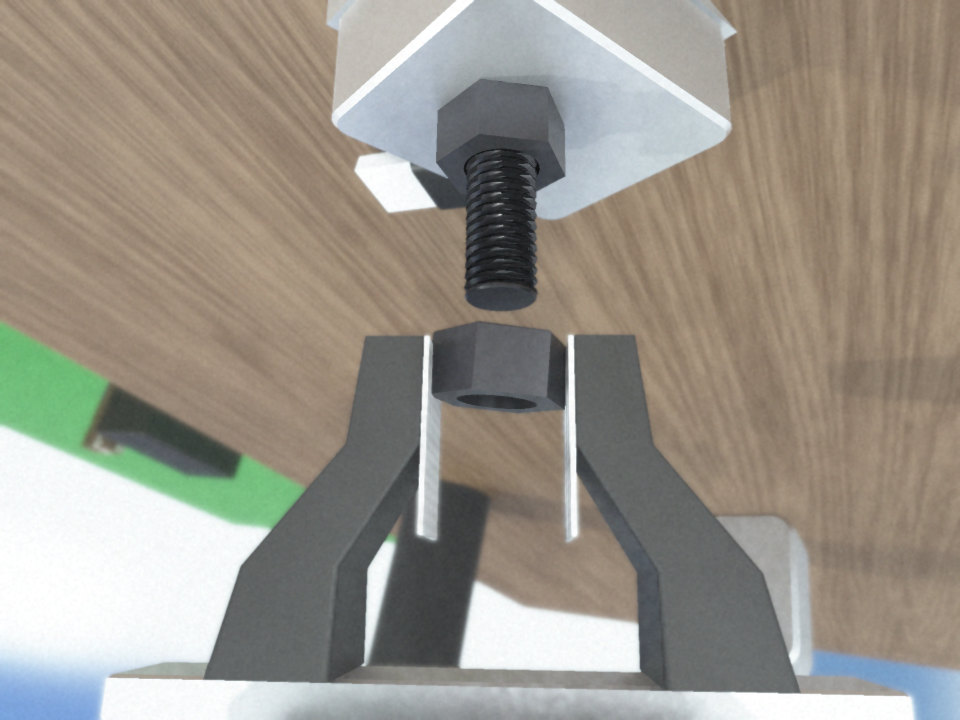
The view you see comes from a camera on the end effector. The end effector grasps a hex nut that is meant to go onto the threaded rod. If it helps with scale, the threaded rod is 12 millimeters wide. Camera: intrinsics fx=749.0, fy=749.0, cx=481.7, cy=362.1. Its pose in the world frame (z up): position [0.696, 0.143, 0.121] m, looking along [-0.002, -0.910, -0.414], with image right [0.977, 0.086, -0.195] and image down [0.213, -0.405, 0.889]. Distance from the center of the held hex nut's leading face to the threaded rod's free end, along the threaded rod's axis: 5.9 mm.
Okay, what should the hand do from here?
Swing the hex nut's rear end 4° to the right and 4° nearer to the camera, pivoting on its leading end. Shift the hex nut 0.0022 m nearer to the camera. Then push it straight on.

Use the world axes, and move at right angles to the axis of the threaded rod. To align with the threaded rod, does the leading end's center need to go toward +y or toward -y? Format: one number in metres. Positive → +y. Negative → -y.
0.0022

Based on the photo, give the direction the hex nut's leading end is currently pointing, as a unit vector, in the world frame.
[-0.12, 0.21, -0.97]

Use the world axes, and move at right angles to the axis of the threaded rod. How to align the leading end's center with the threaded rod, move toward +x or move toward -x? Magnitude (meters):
-x, 0.0004 m

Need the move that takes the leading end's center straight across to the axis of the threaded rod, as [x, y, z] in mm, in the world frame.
[-0.4, 2.2, 0.4]
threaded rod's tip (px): [500, 299]
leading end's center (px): [502, 339]
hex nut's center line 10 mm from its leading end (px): [496, 400]
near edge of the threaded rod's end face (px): [500, 286]
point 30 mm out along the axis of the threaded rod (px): [499, 489]
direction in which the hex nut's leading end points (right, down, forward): [0.09, -0.97, 0.21]
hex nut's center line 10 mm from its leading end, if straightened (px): [501, 400]
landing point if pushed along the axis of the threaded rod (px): [502, 304]
